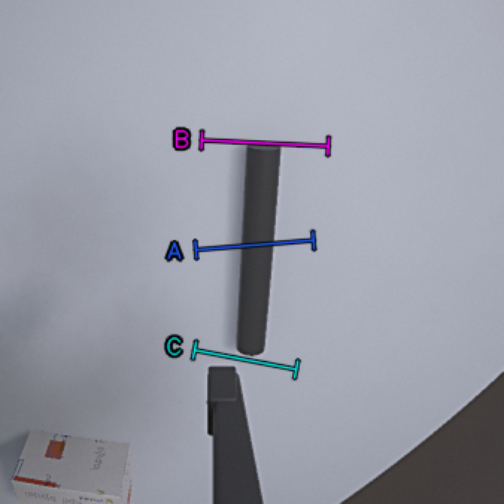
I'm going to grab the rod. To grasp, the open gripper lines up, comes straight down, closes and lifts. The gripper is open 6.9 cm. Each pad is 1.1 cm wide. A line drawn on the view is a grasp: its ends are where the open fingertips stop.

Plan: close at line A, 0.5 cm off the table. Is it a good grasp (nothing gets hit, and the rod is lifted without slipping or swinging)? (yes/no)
yes
